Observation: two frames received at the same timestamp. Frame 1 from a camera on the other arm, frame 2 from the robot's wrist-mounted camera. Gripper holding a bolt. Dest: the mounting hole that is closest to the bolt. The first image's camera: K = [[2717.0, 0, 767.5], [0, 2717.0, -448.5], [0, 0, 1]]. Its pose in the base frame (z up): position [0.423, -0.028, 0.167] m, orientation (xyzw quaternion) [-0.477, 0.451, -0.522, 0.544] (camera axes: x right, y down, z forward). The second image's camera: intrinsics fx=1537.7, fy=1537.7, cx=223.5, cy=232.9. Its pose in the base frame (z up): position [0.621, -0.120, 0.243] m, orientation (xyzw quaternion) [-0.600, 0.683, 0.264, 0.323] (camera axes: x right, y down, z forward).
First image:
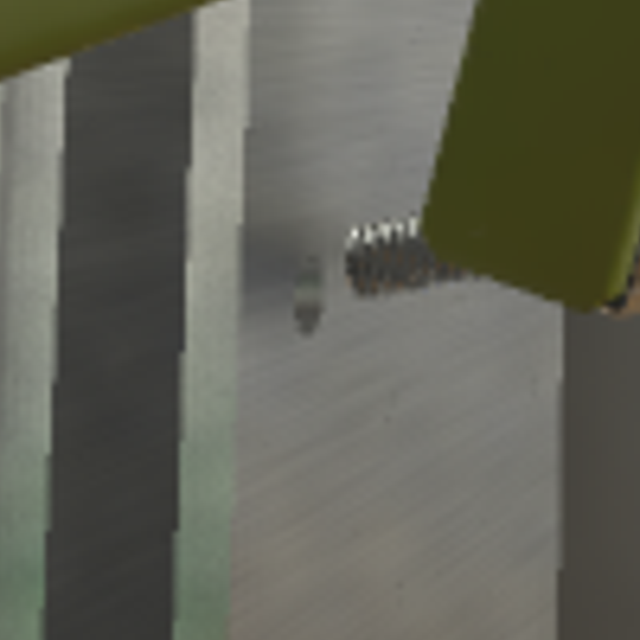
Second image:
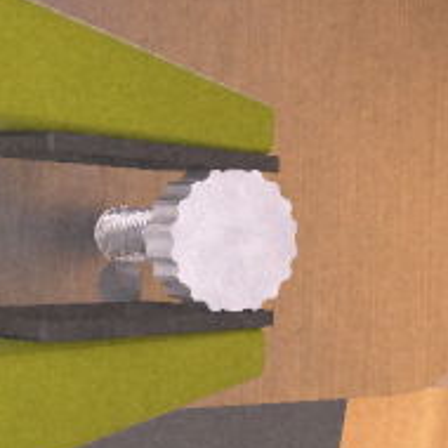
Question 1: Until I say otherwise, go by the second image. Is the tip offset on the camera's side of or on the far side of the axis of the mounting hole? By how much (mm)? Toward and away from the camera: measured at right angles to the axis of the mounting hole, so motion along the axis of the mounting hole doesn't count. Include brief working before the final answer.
The second image: tip at (117, 233), mounting hole at (120, 286)
The first image: tip at (357, 262), mounting hole at (309, 295)
Let g be the gap along the axis, d the offset away from the second image's camera, and s the offset downward in the second image
s ≈ -5.9 mm
In the second image it looks -0.7 mm out along the axis: 0.6 g + 0.8 d + 0.02 s = -0.7
In the first image it looks 3.6 mm out along the axis: 0.94 g + 0.04 d - 0.35 s = 3.6
Solving: g = 1.7 mm, d = -2.0 mm
Final answer: camera's side, 2.0 mm
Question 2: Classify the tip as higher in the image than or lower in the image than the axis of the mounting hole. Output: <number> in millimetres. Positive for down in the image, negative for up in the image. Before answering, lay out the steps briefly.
Tip at (117, 233), mounting hole at (120, 286)
Gap along the axis ≈ 1.7 mm
Pushed straight in, it lands at (108, 233)
Its miss has a component of 52.5 px up in the image
Scale that way ≈ 8.92 px/mm
Offset = 52.5 / 8.92 = 5.9 mm
Final answer: -5.9
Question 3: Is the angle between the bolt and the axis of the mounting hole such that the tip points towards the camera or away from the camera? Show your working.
If it were straight, the bolt would be seen about 37° from end-on
It's seen about 26° from end-on
Its rear end leans 37 - 26 = 11° towards the camera, so its tip points away from the camera
Final answer: away
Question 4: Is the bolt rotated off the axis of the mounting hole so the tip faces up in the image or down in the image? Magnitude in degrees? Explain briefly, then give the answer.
Tip at (117, 233)
20 mm back along its center line: (207, 238)
If it were straight, that would be at (236, 235)
The difference has a component of 4.5 px down in the image
At about 9.96 px/mm, that's 4.5 / 9.96 = 0.5 mm
Its rear end leans asin(0.5 / 20) = 1° that way, so its tip points up in the image
Final answer: up, 1 degree
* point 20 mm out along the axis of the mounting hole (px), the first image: (557, 304)
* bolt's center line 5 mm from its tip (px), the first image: (416, 253)
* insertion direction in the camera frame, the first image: [-0.98, 0.02, 0.20]
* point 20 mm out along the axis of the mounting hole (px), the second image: (237, 293)
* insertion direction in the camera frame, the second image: [-0.65, -0.01, 0.76]
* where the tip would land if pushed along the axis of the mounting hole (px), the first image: (337, 262)
